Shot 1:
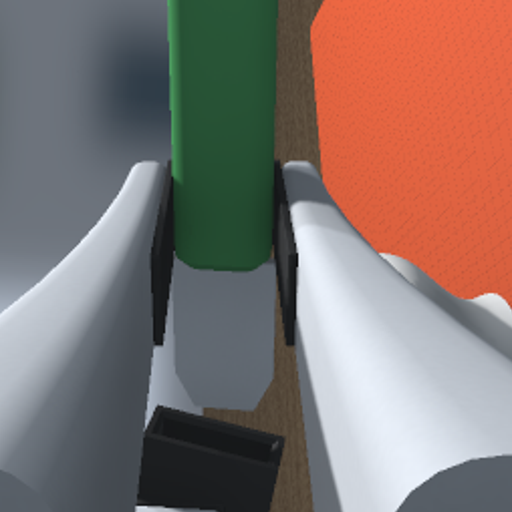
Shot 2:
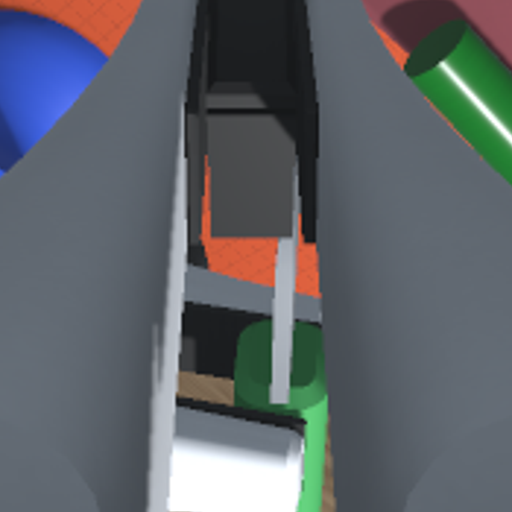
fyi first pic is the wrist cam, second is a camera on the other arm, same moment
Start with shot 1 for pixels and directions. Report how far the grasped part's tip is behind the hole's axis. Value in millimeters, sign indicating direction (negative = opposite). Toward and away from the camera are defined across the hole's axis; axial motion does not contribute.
+4.9
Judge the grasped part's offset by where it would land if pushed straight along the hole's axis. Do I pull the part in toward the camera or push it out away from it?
Pull it in toward the camera, 4.9 mm.
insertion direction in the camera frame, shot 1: [-0.15, 0.90, 0.40]
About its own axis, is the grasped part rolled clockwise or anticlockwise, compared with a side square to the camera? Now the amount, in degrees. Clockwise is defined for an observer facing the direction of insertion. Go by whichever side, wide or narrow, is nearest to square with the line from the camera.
7° clockwise
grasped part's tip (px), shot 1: (224, 406)
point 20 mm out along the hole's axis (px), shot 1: (231, 347)
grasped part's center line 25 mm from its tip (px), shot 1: (224, 292)
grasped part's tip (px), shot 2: (290, 176)
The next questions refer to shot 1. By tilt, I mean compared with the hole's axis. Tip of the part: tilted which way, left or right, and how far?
8° to the right
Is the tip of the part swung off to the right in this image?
Yes.
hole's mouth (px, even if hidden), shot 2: (251, 159)
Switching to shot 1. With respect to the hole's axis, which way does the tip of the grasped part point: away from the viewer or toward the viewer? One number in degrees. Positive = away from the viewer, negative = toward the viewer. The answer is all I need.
0
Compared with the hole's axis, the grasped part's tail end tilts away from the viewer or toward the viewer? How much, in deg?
0°
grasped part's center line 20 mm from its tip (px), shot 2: (285, 291)
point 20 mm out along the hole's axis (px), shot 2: (251, 261)
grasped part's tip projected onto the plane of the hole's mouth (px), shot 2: (291, 158)
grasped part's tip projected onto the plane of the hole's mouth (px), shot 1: (222, 420)
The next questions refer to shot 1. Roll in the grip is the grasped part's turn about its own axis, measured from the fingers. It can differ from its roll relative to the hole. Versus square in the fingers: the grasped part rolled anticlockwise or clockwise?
clockwise
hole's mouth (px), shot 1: (215, 436)
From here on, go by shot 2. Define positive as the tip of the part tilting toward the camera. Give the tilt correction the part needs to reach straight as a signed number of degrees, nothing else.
8
